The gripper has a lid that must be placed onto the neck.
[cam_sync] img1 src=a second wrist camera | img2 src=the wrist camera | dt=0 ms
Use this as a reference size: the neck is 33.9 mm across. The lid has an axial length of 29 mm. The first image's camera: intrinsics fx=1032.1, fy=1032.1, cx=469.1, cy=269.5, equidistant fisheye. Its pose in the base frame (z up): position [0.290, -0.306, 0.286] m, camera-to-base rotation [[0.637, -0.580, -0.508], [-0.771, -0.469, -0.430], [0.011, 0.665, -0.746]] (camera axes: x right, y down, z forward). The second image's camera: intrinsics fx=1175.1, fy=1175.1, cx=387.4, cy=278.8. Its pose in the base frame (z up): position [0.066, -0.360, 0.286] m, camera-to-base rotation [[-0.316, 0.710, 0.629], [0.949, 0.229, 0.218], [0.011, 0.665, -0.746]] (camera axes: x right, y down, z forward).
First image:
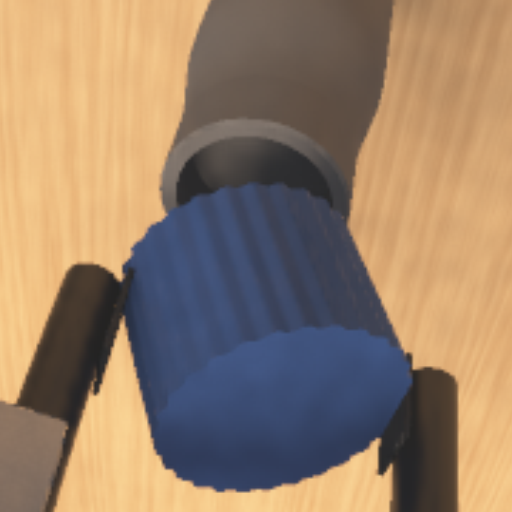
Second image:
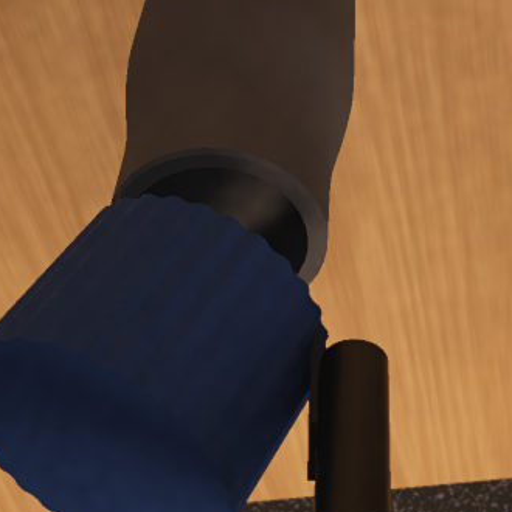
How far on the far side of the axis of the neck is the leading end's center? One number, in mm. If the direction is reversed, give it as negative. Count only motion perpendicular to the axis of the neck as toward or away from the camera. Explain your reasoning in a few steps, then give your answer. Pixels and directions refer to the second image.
The second image: leading end at (203, 306), neck at (218, 240)
The first image: leading end at (237, 275), neck at (253, 202)
Let g be the gap along the axis, d the offset away from the second image's camera, and s the offset to the right in the second image
s ≈ -0.6 mm
In the second image it looks 9.7 mm out along the axis: 0.65 g + 0.76 d = 9.7
In the first image it looks 12.1 mm out along the axis: 0.63 g - 0.75 d - 0.2 s = 12.1
Solving: g = 17.0 mm, d = -1.7 mm
=> -1.7
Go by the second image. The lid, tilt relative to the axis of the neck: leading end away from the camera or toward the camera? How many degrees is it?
Toward, 6 degrees
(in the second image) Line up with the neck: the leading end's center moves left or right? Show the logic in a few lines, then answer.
Leading end at (203, 306), neck at (218, 240)
Gap along the axis ≈ 16.9 mm
Pushed straight on, it lands at (215, 231)
Its miss has a component of 4.0 px left
Scale that way ≈ 6.58 px/mm
Offset = 4.0 / 6.58 = 0.6 mm
=> Right
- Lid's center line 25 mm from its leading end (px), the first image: (278, 395)
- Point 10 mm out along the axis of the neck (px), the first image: (244, 239)
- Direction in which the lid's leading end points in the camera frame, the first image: [-0.38, -0.71, 0.60]
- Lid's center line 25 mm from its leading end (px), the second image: (108, 432)
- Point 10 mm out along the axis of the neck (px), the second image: (211, 283)
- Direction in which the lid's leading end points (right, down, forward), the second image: [0.38, -0.63, 0.68]
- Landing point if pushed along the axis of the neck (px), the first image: (252, 210)
